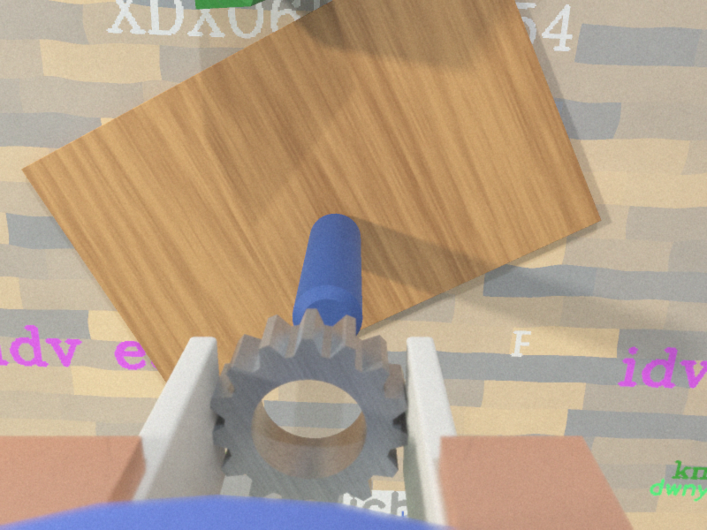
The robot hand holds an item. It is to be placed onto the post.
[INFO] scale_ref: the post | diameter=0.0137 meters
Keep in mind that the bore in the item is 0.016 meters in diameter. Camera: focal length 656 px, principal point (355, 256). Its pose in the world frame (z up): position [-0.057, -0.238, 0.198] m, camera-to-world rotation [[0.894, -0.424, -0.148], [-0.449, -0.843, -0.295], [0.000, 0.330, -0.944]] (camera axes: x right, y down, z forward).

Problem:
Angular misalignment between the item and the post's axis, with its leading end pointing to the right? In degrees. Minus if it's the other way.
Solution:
0

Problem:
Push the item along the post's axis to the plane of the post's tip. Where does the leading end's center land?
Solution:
(322, 318)

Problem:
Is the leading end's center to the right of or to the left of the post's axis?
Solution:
left

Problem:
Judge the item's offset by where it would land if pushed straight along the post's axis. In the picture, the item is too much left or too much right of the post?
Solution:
Too much left

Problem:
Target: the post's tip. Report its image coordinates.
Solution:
(327, 322)

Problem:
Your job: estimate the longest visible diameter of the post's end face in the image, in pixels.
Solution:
50

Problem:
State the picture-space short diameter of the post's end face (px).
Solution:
46

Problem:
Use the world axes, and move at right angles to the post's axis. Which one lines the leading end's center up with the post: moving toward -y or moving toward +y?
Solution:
-y

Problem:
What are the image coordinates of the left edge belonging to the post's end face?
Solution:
(301, 319)

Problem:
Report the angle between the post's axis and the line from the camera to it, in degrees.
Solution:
25

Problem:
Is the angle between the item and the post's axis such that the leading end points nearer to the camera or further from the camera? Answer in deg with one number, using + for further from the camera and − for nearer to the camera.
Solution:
0

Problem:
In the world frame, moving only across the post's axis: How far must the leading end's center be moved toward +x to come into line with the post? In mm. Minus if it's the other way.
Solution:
0.5

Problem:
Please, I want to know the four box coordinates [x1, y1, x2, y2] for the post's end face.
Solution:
[301, 299, 352, 344]

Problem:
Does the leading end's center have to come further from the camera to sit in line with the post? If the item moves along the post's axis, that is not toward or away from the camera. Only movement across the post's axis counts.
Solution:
yes

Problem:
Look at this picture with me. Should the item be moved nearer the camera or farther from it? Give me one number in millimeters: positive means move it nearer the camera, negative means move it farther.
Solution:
-0.7 mm

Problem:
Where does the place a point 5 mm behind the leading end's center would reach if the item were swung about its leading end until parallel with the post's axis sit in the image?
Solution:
(311, 411)

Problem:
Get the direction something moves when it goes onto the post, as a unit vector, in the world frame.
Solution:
[0.00, 0.00, -1.00]

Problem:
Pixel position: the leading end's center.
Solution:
(313, 393)

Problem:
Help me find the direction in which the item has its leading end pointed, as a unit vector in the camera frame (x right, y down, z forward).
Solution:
[0.00, -0.33, 0.94]

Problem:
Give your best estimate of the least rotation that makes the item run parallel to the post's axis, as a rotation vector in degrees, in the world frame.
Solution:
[0, 0, 0]
